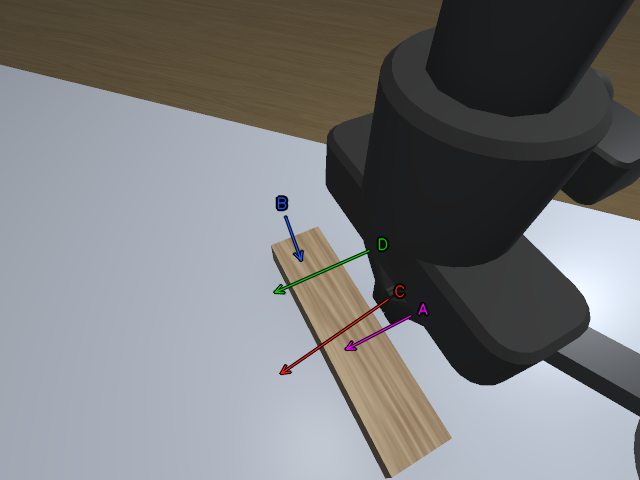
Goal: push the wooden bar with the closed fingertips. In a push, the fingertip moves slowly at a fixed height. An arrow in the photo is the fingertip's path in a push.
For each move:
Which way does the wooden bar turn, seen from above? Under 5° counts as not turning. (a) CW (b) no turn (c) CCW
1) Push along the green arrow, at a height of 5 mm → c
